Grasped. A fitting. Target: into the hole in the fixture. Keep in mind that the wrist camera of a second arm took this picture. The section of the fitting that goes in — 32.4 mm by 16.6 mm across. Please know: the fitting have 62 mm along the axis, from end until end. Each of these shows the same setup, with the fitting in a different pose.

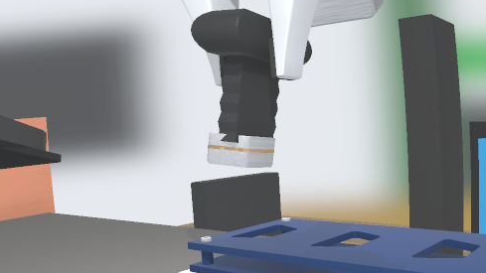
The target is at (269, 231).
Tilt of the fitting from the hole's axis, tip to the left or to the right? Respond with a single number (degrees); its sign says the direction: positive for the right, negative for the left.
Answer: -9

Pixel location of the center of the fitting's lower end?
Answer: (244, 165)

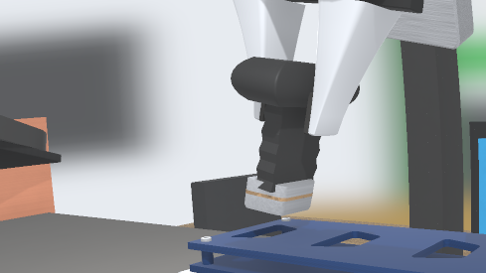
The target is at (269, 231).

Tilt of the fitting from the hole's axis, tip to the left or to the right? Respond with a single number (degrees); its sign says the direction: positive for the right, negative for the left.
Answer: -11

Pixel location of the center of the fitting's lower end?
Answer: (281, 207)

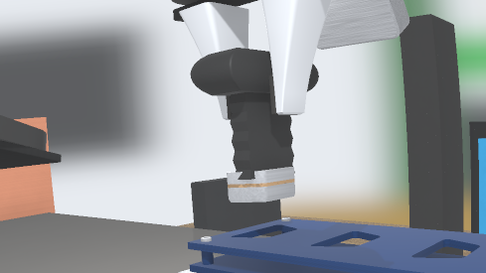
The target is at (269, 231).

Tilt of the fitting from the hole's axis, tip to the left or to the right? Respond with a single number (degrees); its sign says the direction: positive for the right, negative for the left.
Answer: 0

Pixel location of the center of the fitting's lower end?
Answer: (267, 198)

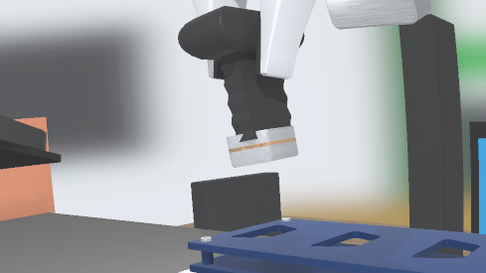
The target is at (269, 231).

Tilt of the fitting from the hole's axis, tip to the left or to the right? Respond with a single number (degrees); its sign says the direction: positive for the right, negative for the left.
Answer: 7

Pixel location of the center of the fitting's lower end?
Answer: (270, 160)

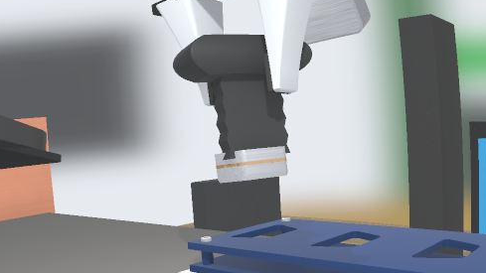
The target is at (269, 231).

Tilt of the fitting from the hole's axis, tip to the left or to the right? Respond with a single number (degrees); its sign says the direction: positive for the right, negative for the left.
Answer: 3

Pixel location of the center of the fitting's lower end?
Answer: (258, 178)

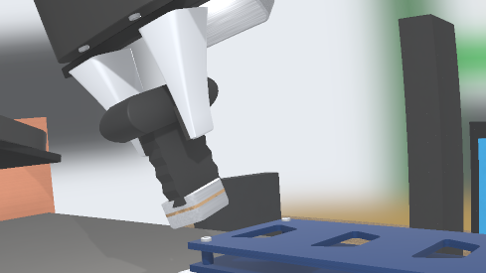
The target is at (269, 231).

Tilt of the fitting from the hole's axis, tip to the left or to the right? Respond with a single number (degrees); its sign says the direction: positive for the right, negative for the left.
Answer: 17

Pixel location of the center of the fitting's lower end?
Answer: (205, 213)

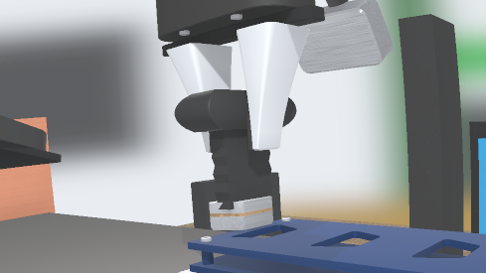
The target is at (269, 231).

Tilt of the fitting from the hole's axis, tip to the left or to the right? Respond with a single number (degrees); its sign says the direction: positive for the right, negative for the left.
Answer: 0

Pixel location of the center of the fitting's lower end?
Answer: (246, 225)

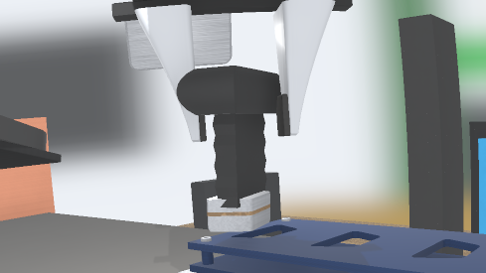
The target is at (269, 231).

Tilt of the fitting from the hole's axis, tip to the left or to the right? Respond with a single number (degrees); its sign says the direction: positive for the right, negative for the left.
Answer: -2

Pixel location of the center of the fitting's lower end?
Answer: (243, 225)
